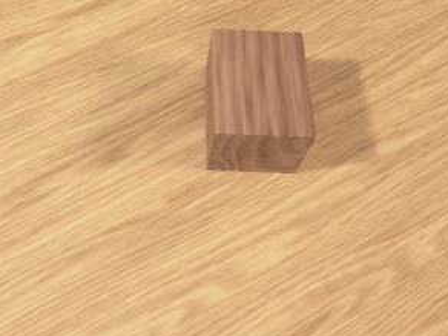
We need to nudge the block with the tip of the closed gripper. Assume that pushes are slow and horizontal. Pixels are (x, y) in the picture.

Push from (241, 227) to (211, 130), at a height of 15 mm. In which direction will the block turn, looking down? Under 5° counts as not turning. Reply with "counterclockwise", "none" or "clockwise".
clockwise
